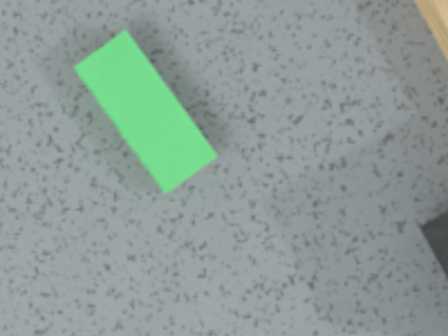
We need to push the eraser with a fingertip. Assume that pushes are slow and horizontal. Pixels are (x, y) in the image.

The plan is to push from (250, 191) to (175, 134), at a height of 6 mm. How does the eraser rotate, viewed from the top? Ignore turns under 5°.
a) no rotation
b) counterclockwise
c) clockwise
a
